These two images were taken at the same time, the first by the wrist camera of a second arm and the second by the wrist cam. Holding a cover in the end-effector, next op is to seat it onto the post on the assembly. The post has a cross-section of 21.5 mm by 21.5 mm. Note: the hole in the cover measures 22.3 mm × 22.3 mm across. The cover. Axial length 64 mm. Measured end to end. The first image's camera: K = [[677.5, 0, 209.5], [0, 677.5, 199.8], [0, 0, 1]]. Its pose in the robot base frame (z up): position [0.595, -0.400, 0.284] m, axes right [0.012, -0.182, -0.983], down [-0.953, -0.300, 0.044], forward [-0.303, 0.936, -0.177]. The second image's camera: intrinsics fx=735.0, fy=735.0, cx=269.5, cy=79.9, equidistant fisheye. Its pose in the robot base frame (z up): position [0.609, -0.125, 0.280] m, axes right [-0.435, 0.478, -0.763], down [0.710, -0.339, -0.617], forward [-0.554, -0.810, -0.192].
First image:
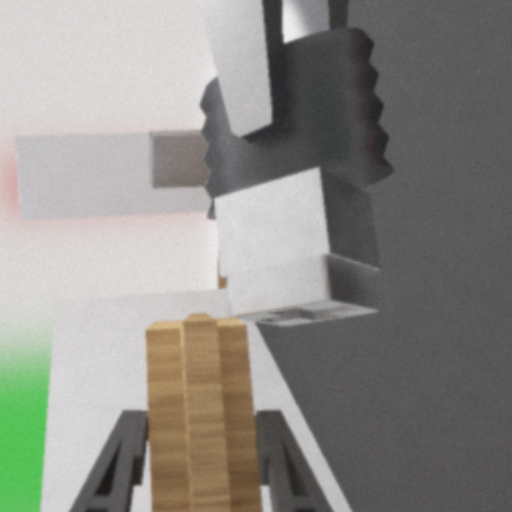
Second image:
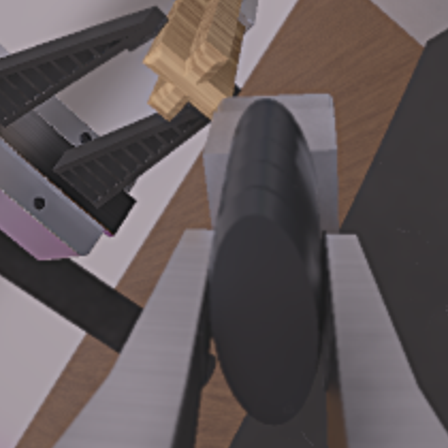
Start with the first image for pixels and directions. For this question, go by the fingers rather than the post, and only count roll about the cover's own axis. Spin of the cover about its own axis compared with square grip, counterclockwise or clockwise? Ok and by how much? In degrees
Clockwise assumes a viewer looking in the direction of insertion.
5° counterclockwise
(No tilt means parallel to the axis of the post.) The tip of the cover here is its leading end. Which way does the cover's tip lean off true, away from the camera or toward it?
Away
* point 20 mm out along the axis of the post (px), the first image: [189, 232]
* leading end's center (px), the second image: [278, 145]
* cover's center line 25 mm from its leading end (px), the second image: [274, 203]
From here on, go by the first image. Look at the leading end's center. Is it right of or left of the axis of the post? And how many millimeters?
24.7 mm right
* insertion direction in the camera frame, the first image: [0.07, 0.94, -0.34]
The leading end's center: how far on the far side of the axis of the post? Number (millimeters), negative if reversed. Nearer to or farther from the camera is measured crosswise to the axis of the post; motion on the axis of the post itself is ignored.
+8.2
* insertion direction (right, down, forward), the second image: [0.03, -0.37, 0.93]
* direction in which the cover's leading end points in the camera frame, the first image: [0.06, 0.95, -0.31]
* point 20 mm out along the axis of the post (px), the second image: [172, 122]
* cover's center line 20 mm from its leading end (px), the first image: [297, 229]
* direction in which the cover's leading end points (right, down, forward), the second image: [0.05, -0.39, 0.92]
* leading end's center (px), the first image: [306, 314]
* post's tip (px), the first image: [194, 320]
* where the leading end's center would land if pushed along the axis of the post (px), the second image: [278, 144]
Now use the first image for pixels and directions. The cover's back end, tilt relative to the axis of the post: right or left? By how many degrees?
0°
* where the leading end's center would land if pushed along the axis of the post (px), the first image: [306, 317]
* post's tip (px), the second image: [185, 85]
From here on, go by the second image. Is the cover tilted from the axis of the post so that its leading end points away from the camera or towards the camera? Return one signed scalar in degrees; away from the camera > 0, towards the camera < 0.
-1
